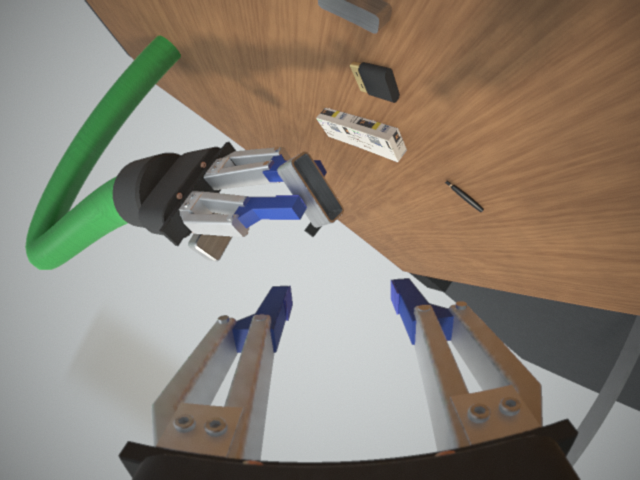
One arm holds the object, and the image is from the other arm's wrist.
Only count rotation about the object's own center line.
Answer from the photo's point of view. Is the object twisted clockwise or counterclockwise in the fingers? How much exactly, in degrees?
17 degrees clockwise

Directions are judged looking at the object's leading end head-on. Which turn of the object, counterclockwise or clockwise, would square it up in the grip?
counterclockwise

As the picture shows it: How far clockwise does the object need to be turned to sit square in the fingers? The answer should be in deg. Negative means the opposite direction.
-17
